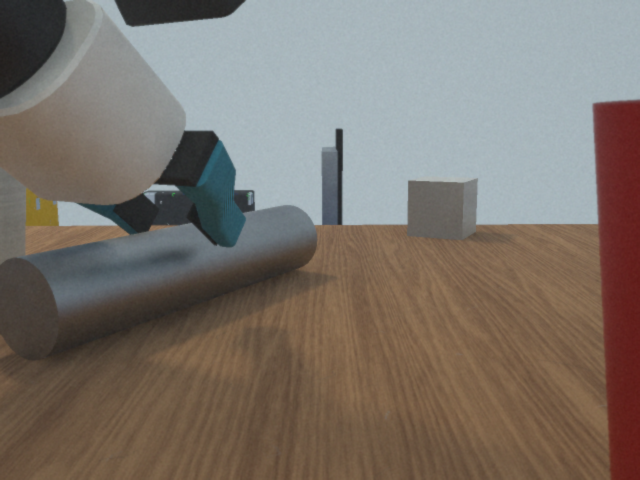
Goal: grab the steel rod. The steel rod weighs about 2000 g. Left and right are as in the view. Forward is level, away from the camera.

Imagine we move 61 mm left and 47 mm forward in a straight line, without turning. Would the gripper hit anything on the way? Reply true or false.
true
